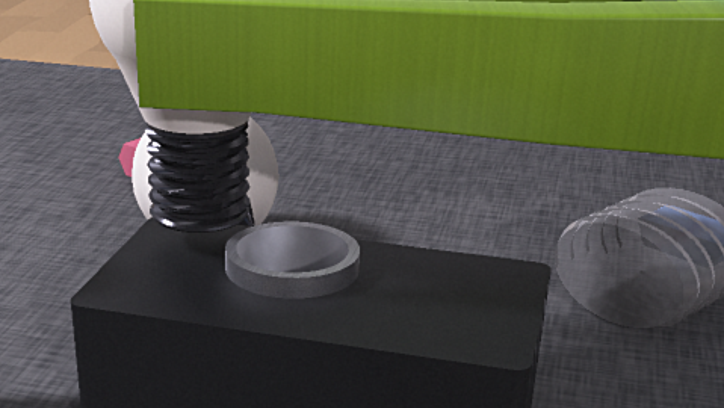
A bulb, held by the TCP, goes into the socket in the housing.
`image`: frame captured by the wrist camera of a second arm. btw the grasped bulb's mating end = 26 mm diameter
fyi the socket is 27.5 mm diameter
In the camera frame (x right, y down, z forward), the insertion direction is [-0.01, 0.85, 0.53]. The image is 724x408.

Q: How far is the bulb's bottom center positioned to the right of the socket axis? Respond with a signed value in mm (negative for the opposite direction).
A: -23.1
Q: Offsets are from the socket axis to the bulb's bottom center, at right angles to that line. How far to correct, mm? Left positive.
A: -23.1 mm
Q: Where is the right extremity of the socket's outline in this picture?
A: (348, 247)
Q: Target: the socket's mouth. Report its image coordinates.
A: (292, 248)
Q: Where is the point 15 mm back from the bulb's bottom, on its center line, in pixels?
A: (198, 158)
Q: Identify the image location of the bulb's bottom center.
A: (199, 213)
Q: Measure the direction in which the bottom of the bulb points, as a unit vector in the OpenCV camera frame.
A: [-0.01, 0.84, 0.54]
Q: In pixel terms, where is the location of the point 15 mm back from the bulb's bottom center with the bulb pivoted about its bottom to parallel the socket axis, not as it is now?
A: (198, 157)
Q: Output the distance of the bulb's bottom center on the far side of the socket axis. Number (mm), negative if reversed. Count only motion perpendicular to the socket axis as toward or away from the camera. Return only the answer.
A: 18.9
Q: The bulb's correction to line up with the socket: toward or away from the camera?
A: Toward
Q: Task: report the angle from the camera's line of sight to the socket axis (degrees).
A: 66
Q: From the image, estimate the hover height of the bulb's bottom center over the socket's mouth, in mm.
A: 1.2
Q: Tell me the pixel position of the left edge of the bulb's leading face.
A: (154, 213)
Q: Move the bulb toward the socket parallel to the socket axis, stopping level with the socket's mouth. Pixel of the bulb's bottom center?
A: (200, 218)
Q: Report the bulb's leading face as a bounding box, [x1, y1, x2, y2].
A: [154, 195, 245, 232]
